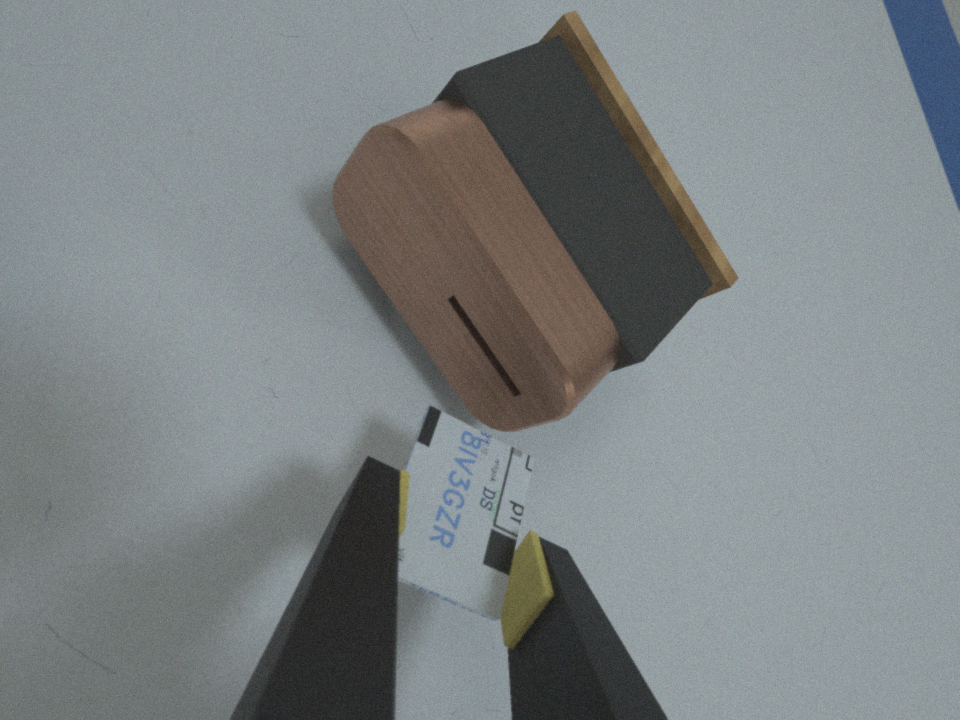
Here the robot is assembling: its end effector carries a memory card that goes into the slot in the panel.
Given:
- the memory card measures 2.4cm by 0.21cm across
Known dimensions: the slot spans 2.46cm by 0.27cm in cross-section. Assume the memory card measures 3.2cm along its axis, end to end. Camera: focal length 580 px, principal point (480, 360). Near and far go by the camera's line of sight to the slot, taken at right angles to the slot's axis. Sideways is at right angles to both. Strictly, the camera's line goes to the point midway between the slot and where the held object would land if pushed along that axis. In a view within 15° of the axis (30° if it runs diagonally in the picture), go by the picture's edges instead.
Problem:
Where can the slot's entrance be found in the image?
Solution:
(484, 347)

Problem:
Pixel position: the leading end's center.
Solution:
(481, 433)

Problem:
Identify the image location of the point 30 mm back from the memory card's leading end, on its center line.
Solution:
(438, 582)

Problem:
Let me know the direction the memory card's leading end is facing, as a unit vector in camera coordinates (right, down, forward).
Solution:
[0.24, -0.75, 0.62]

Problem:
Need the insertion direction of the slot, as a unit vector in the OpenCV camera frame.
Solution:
[0.63, -0.52, 0.58]

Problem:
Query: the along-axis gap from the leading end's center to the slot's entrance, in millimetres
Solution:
11.3 mm

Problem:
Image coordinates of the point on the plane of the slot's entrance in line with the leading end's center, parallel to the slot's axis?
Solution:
(515, 401)

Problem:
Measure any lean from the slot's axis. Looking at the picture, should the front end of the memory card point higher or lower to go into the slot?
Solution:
lower

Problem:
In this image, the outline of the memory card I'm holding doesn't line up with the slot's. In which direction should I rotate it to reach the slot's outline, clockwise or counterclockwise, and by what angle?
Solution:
Clockwise, 12°.

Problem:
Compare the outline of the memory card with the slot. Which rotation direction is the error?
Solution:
Counterclockwise

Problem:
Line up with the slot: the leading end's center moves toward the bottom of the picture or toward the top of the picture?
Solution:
up

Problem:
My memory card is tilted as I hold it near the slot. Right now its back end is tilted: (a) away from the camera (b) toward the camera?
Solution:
b

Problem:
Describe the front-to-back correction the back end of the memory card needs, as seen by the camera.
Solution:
Leaning away from the camera
